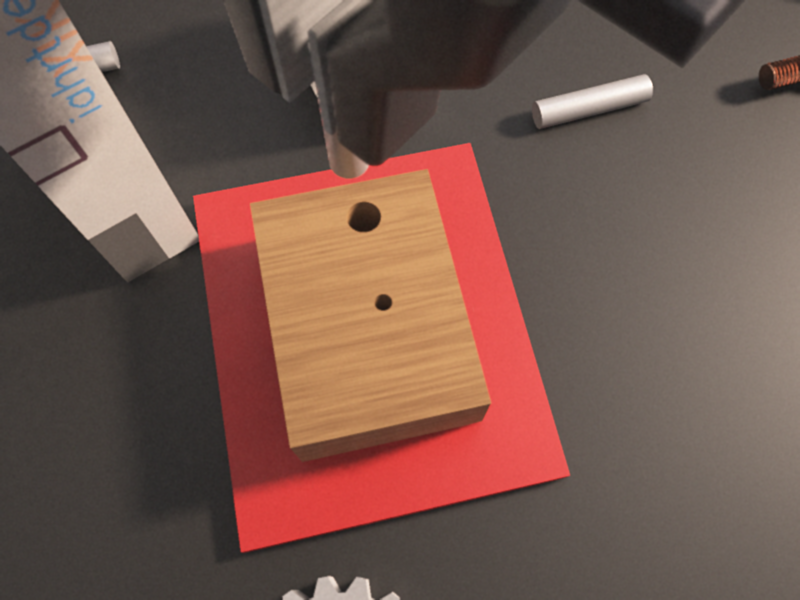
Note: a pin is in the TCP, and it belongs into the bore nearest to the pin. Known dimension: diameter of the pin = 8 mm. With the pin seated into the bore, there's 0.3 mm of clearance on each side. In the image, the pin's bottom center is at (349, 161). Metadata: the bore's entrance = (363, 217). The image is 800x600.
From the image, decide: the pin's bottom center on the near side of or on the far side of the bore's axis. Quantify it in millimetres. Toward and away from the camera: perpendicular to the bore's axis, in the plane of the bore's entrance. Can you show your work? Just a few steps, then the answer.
Bottom at (349, 161), bore at (363, 217)
Gap along the axis ≈ 32.8 mm
Pushed straight in, it lands at (358, 234)
Its miss has a component of 16.5 px to the near side
Scale that way ≈ 3.66 px/mm
Offset = 16.5 / 3.66 = 4.5 mm
Answer: near side, 4.5 mm
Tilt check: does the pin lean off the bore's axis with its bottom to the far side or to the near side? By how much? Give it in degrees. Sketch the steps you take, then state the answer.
Bottom at (349, 161)
10 mm back along its center line: (345, 133)
If it were straight, that would be at (345, 133)
The difference has a component of 0.0 px to the near side
At about 4.51 px/mm, that's 0.0 / 4.51 = 0.0 mm
Its top leans asin(0.0 / 10) = 0° that way
Answer: 0°
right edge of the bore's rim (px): (381, 215)
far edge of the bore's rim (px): (362, 201)
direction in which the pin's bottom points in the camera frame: [0.00, 0.37, 0.93]
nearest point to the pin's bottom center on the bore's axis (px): (355, 141)
